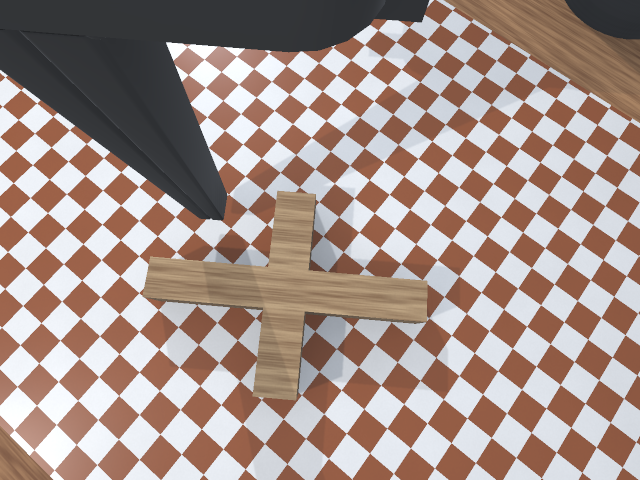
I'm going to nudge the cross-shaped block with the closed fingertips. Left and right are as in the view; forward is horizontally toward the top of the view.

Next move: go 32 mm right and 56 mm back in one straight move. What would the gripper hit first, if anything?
The cross-shaped block
